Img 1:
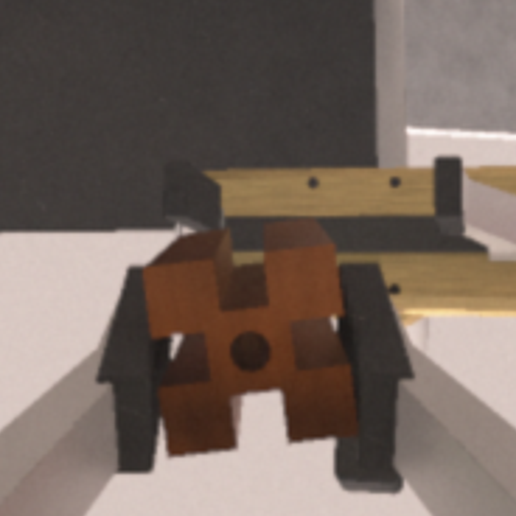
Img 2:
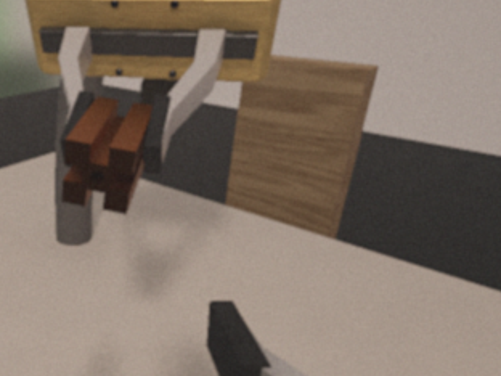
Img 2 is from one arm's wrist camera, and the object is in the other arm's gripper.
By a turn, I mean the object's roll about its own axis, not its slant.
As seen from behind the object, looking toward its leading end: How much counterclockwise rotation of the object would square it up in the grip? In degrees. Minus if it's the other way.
-7
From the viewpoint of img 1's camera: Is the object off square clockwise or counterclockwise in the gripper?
counterclockwise
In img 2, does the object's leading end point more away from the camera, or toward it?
toward
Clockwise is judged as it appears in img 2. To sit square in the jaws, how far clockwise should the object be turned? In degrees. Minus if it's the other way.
-7
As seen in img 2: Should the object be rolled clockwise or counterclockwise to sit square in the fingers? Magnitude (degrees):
counterclockwise, 7°
